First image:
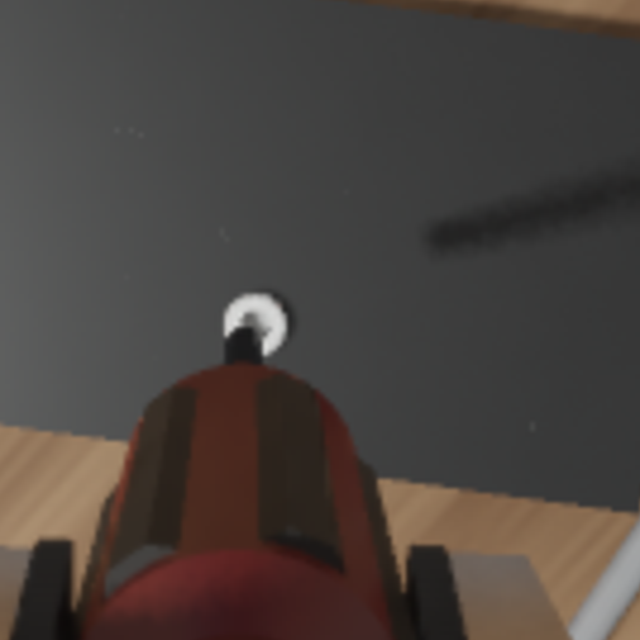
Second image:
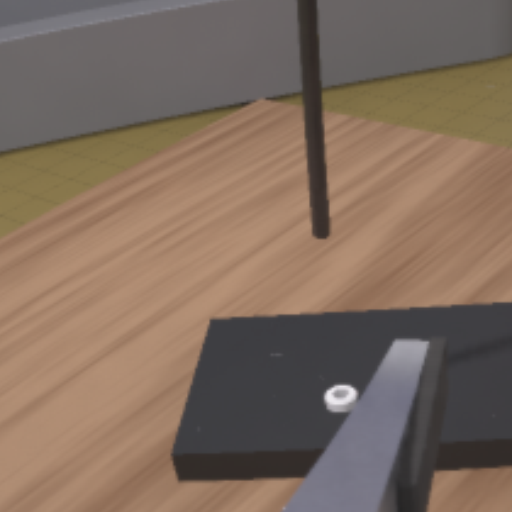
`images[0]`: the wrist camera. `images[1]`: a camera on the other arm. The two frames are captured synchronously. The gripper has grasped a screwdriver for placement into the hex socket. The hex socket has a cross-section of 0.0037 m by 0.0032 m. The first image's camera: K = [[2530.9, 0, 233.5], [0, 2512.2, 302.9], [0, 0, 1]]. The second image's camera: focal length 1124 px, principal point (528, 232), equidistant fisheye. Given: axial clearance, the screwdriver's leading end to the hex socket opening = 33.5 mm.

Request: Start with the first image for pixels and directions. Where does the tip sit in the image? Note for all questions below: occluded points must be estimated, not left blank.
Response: (243, 342)
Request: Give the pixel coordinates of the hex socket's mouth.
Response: (255, 326)
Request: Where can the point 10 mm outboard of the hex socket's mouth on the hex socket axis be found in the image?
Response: (250, 337)
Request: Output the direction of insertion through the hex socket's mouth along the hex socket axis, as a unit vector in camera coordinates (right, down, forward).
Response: [0.05, -0.11, 0.99]
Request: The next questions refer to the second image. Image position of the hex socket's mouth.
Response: (340, 393)
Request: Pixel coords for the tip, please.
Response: (321, 235)
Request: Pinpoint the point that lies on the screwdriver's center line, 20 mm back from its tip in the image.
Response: (314, 134)
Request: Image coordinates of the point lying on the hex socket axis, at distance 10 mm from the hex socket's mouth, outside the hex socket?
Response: (334, 350)
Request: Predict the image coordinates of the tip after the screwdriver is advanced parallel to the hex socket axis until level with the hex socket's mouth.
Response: (341, 385)
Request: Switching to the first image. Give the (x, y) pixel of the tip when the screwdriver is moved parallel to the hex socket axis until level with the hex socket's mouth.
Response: (258, 301)
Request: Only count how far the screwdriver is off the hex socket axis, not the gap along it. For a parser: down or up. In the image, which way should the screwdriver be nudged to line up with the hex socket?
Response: down
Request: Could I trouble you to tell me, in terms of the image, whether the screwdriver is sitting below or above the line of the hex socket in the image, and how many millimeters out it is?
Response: Above, 3 mm
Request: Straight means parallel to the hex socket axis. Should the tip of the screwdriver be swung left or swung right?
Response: It should be swung right.
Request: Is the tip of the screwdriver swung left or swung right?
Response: It's swung left.
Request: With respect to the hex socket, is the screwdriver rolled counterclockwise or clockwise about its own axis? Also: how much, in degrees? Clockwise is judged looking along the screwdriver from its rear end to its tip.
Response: Can't tell exactly from this view: somewhere between 2.0° counterclockwise and 37.0° counterclockwise. A closer look or another angle would help.
